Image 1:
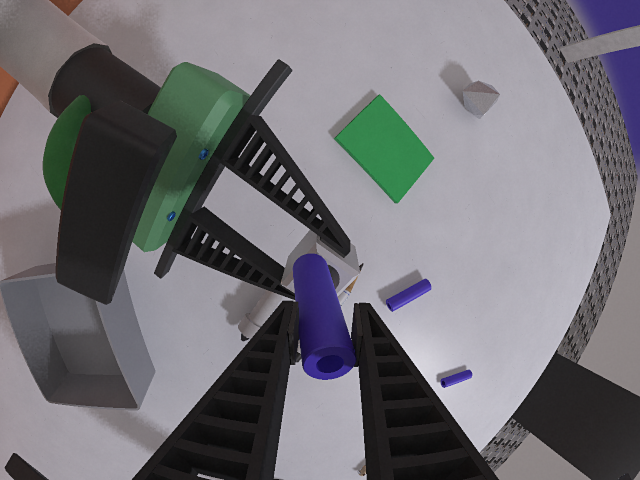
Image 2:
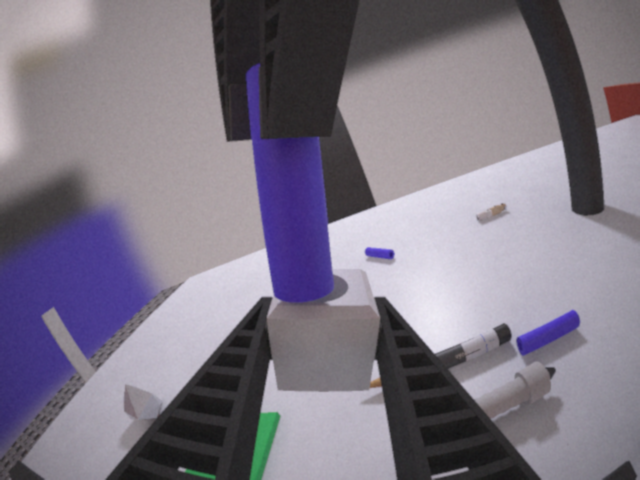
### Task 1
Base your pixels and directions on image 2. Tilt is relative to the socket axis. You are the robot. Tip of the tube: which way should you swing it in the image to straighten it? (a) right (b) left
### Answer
b
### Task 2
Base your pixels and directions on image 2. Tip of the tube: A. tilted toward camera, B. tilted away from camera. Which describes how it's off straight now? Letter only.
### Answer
A
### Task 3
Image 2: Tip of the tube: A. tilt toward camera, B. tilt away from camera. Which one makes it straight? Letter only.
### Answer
B
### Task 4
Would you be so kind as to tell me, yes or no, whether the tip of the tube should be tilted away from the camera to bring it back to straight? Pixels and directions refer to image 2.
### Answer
Yes
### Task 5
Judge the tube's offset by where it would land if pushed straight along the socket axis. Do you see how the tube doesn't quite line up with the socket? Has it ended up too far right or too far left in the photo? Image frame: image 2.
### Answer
It's ended up too far left.
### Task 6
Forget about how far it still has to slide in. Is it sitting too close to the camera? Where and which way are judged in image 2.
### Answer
Yes
